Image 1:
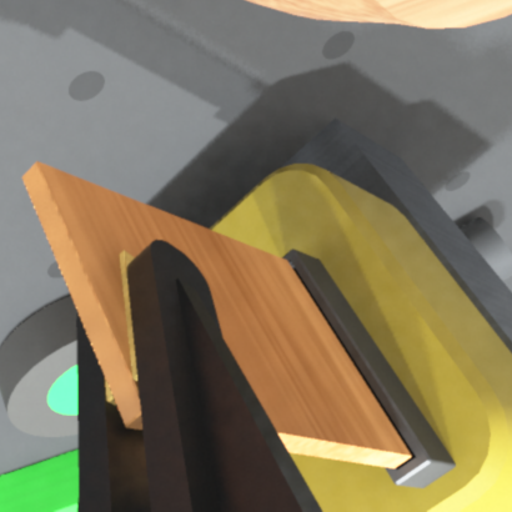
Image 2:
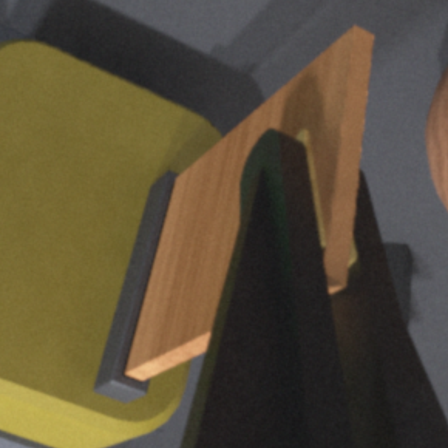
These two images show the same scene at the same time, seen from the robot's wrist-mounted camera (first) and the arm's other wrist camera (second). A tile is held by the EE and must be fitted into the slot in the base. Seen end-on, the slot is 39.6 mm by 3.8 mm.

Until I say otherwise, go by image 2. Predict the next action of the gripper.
It's lined up and straight, so guide it straight in.
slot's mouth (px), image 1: (339, 356)
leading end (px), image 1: (336, 355)
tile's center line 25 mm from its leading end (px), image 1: (252, 331)
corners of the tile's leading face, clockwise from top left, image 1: (273, 271), (287, 260), (412, 456), (394, 468)
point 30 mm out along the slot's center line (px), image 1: (235, 326)
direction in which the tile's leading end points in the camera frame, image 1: [0.71, 0.30, 0.64]
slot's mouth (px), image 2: (158, 273)
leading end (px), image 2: (160, 272)
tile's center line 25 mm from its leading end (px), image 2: (220, 231)
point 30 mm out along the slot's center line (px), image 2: (232, 223)
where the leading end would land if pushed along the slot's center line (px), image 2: (158, 273)
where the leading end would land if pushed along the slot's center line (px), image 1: (339, 356)
